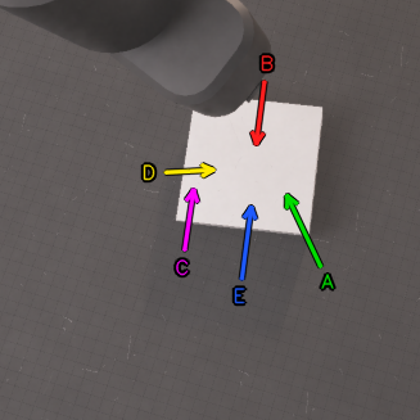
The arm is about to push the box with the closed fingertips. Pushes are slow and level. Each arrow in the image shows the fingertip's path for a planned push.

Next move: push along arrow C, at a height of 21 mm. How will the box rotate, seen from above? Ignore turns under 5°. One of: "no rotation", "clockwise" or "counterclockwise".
clockwise
